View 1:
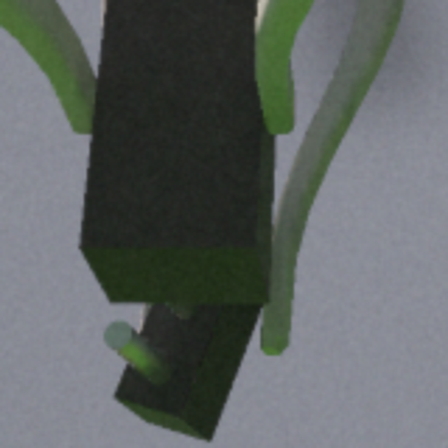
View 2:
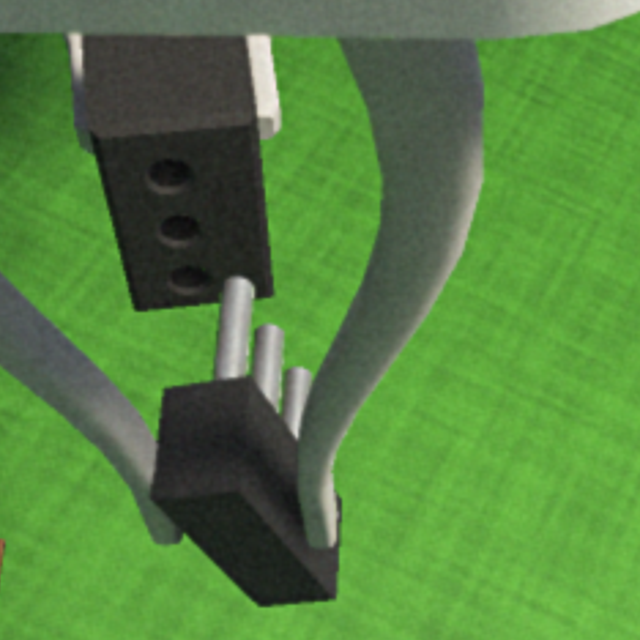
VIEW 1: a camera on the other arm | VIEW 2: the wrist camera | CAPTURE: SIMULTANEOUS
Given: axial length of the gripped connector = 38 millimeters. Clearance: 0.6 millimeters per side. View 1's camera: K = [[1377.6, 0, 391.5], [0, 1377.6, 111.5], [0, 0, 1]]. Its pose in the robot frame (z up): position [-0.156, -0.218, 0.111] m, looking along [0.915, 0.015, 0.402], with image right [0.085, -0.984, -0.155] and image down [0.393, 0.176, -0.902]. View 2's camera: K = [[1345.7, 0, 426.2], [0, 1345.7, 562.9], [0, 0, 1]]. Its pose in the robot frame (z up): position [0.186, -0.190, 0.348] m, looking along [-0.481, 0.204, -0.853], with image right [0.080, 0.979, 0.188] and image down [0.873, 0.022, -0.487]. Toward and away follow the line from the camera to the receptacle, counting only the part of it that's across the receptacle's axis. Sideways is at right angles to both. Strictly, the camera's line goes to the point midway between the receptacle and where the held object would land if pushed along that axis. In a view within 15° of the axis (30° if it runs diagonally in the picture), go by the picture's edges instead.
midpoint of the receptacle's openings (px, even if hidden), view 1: (210, 181)
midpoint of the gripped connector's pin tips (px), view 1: (147, 265)
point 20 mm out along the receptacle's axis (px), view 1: (224, 229)
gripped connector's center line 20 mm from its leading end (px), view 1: (186, 305)
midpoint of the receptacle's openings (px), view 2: (180, 231)
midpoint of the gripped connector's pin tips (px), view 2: (269, 333)
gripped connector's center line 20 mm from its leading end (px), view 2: (259, 445)
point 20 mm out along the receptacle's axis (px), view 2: (191, 339)
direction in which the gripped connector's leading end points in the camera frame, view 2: [0.02, -0.90, 0.42]
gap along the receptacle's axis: 15 mm
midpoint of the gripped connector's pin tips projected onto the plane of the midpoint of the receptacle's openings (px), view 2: (259, 258)
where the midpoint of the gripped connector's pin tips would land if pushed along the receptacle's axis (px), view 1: (131, 231)
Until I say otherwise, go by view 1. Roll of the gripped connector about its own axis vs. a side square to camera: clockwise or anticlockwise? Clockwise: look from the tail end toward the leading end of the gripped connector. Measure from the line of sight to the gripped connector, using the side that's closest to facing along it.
clockwise
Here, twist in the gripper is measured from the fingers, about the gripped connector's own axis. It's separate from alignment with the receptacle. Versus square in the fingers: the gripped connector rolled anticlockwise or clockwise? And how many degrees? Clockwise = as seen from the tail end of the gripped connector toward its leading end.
16° anticlockwise
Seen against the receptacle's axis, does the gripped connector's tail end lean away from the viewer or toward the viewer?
toward
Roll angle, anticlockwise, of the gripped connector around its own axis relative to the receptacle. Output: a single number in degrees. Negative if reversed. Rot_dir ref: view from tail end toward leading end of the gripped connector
19
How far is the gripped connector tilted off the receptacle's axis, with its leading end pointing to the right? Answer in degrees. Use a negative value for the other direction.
-10
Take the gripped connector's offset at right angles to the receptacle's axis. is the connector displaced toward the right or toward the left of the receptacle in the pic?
toward the left
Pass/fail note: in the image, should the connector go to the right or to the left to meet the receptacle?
To the right
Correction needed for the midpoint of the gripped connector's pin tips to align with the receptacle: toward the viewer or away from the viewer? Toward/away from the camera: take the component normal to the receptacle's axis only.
away
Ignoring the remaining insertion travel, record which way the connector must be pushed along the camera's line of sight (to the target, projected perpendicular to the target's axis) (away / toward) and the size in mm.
Away, 3 mm
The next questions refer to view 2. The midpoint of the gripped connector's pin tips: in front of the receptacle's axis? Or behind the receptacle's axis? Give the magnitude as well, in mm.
8 mm behind
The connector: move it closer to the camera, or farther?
Closer
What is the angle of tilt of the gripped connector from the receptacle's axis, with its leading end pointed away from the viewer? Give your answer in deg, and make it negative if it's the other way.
-1
